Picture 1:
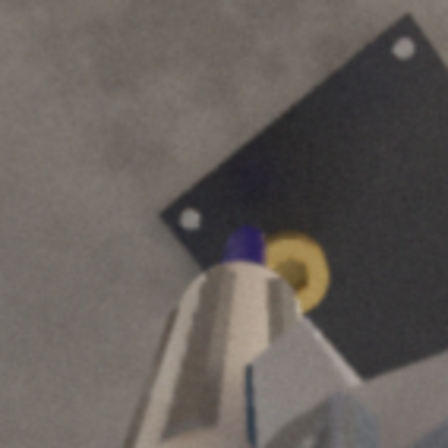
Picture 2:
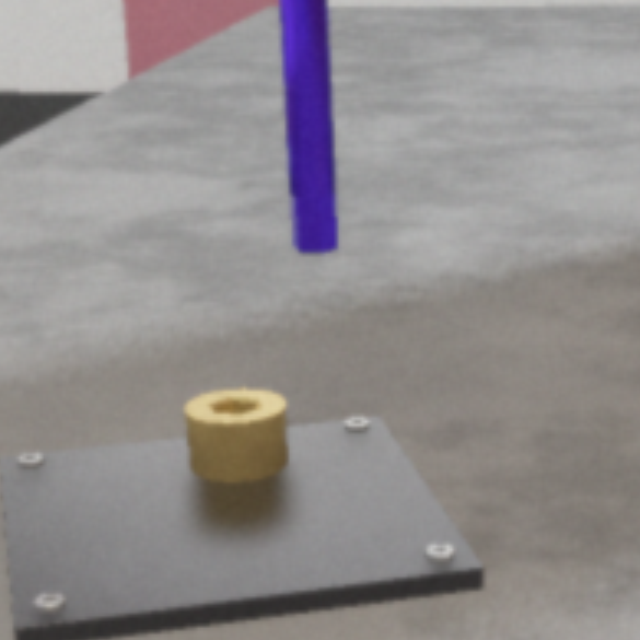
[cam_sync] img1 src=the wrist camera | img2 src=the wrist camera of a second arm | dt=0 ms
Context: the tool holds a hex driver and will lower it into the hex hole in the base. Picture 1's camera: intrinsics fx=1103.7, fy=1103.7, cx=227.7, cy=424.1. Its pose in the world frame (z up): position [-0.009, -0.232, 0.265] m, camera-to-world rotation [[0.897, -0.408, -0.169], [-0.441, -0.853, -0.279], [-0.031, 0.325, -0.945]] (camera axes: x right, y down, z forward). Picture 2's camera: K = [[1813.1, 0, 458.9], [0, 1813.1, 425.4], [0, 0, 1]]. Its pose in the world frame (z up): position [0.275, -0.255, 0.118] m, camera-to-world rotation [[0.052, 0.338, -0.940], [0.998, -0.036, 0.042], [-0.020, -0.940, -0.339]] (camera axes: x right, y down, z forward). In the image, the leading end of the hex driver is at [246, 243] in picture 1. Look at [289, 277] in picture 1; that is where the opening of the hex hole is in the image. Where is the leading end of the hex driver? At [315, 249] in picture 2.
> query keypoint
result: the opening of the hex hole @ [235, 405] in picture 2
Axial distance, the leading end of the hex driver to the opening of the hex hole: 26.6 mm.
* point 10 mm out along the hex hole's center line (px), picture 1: [290, 286]
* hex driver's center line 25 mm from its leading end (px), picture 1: [244, 267]
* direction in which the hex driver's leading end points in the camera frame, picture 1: [0.03, -0.32, 0.95]
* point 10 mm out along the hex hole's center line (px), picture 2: [231, 351]
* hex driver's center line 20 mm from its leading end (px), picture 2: [310, 133]
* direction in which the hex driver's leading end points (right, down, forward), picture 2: [0.02, 0.94, 0.34]
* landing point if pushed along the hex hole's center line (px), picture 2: [322, 396]
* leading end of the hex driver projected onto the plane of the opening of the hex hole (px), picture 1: [248, 223]
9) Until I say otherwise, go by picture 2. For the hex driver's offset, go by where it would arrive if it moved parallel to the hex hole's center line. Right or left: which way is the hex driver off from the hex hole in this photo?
It's off to the right.
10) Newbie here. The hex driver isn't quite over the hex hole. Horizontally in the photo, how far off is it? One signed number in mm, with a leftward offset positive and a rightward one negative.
-15 mm
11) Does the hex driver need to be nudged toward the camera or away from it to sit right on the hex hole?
Toward it
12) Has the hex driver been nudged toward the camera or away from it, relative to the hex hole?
Away from it
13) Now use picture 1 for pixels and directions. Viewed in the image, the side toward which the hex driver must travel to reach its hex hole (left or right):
Right
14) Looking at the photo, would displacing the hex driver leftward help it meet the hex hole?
No
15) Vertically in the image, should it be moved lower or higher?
Lower
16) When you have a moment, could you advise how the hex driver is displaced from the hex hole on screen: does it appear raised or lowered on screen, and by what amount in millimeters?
Raised, 12 mm
